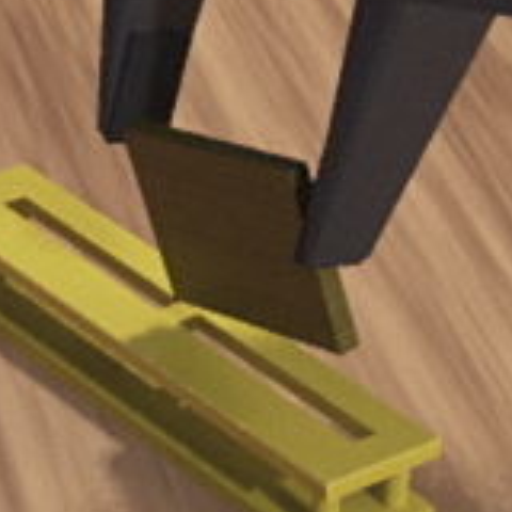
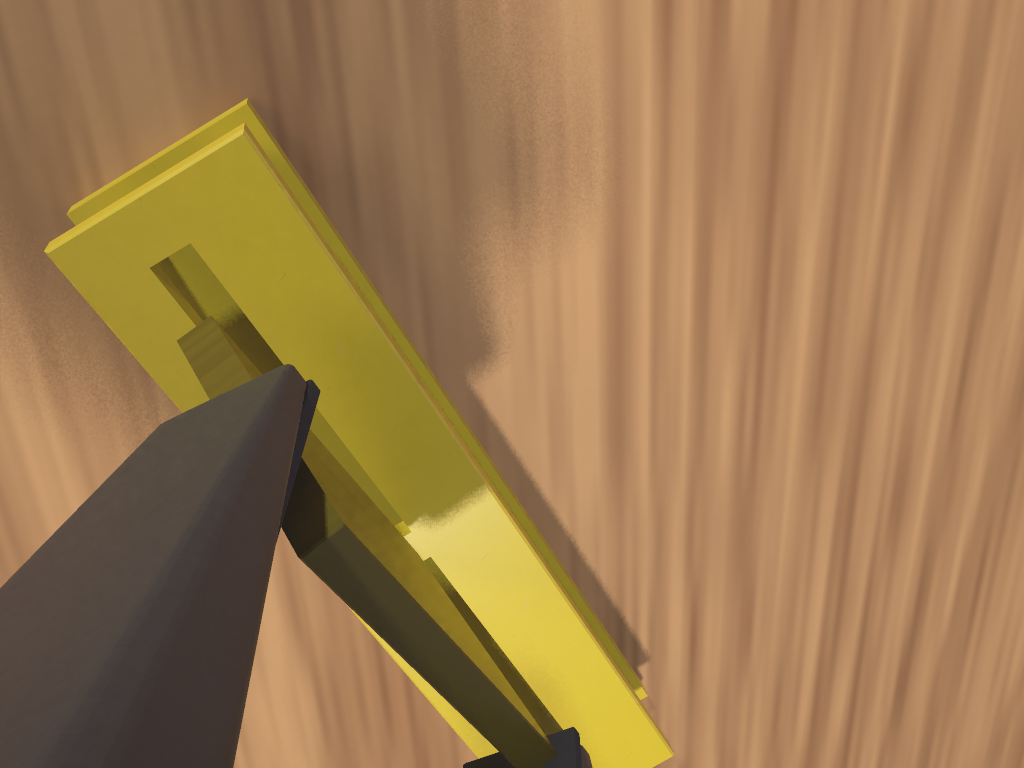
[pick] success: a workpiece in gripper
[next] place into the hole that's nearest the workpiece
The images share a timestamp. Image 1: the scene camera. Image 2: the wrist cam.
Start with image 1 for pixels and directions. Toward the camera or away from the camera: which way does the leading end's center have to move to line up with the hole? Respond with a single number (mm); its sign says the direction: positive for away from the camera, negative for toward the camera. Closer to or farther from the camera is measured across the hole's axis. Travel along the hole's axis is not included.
-0.7
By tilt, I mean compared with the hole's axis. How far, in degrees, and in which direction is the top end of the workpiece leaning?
19° to the left
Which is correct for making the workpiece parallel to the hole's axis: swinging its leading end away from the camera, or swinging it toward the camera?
Away
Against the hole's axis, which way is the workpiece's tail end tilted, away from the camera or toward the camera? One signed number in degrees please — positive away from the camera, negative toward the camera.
+2
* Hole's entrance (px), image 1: (273, 376)
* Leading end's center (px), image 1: (264, 322)
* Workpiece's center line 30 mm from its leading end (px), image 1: (223, 186)
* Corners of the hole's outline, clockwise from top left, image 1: (175, 322), (199, 313), (377, 433), (353, 443)
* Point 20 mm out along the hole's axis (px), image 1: (281, 287)
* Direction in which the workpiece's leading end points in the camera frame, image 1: [0.32, 0.83, 0.45]
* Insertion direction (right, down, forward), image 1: [0.01, 0.83, 0.56]
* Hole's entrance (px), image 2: (292, 412)
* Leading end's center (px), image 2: (313, 461)
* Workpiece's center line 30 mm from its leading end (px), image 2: (413, 615)
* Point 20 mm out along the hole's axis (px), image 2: (295, 489)
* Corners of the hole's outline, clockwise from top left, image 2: (149, 267), (190, 243), (411, 532), (377, 552)
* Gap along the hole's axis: 11.6 mm
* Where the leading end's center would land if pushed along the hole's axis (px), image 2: (310, 418)
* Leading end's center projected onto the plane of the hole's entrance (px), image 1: (260, 373)
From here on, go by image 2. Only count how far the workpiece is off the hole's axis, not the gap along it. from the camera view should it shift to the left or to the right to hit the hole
to the left
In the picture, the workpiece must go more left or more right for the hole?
More left
